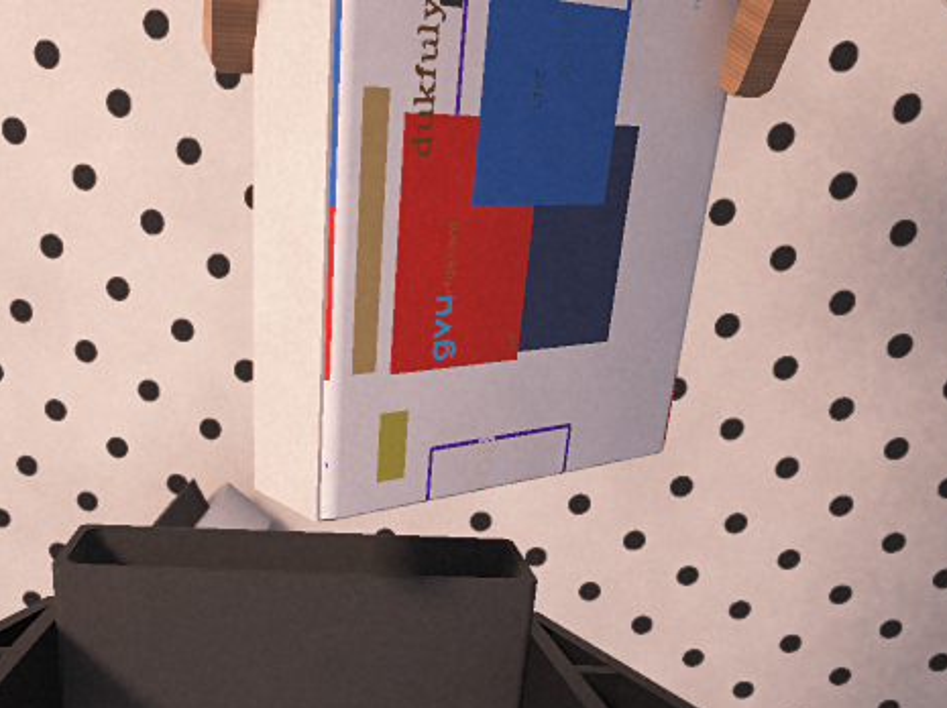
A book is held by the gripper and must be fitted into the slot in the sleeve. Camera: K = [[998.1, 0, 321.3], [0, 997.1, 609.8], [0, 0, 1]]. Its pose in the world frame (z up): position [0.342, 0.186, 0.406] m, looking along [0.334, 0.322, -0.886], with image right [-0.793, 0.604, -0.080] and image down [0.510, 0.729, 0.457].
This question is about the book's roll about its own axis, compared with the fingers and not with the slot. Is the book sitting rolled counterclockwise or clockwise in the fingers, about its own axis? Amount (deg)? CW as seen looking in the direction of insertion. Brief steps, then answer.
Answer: Across its leading end, its midline runs from (285, 504) to (626, 439)
Square in the fingers, that would run from (255, 479) to (672, 457)
So it's rolled about 19° counterclockwise
Answer: 19° counterclockwise

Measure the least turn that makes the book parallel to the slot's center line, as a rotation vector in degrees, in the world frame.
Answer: [3, -3, 0]

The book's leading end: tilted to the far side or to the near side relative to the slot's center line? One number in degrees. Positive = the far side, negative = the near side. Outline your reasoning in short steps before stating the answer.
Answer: Leading end at (475, 468)
50 mm back along its center line: (512, 86)
If it were straight, that would be at (512, 88)
The difference has a component of 4.6 px to the near side
At about 1.29 px/mm, that's 4.6 / 1.29 = 3.6 mm
Its back end leans asin(3.6 / 50) = 4° that way, so its leading end points to the far side
Answer: 4

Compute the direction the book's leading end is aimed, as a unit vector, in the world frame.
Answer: [0.63, 0.78, 0.04]

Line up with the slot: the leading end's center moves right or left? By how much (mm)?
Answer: 26.0 mm left

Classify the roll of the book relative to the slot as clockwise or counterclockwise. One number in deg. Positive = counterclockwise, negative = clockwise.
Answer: 33

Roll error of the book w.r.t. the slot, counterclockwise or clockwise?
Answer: Counterclockwise

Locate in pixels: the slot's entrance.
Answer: (297, 551)

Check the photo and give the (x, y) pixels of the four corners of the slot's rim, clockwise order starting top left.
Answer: (88, 526), (504, 541), (527, 579), (62, 563)

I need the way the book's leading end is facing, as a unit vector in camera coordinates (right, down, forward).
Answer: [-0.03, 0.90, 0.43]

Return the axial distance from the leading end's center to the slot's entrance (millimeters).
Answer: 14.6

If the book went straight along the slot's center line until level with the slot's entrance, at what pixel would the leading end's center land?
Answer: (466, 561)
